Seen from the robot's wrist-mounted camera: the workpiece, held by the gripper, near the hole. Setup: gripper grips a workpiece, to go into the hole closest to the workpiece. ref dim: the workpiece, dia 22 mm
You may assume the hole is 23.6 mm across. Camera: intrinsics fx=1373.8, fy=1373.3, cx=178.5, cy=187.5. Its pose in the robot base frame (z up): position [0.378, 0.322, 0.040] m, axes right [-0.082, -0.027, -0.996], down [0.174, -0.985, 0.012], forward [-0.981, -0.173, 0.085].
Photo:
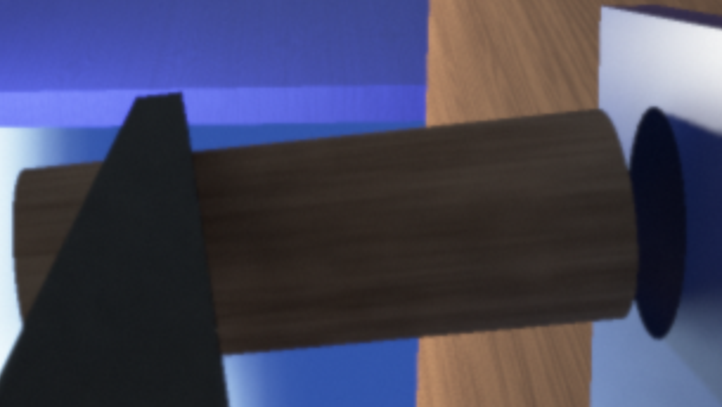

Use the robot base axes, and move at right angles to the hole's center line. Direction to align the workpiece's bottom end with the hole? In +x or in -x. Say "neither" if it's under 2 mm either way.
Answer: +x

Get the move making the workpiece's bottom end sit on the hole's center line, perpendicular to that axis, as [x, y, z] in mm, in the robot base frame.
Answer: [4.3, -0.1, 0.0]

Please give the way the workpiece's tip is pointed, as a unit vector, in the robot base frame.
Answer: [-0.02, 0.09, -1.00]

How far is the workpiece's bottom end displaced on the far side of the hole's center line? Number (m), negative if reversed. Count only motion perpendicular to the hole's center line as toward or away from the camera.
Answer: 0.0042

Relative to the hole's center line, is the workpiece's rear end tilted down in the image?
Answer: Yes
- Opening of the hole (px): (653, 222)
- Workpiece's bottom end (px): (608, 213)
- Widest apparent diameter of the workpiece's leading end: 211 px
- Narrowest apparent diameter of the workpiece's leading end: 49 px
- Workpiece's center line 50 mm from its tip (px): (133, 260)
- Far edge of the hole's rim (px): (625, 222)
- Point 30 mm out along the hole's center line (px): (353, 225)
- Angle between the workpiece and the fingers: 90°
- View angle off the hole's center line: 76°
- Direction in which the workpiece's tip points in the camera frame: [0.99, -0.10, -0.08]
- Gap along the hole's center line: 0.0035 m
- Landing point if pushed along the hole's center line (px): (642, 213)
